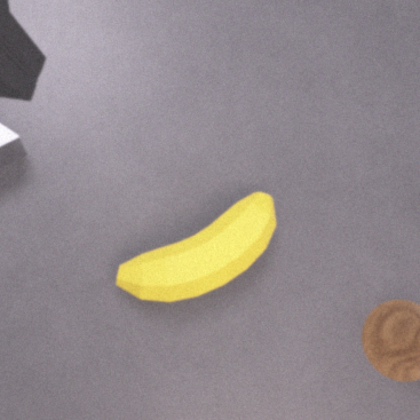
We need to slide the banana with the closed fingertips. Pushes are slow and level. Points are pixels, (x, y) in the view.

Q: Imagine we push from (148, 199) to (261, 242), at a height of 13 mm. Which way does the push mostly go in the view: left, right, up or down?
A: right

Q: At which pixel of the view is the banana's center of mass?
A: (205, 254)

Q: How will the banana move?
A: It slides, and turns clockwise by about 35° (seen from above).
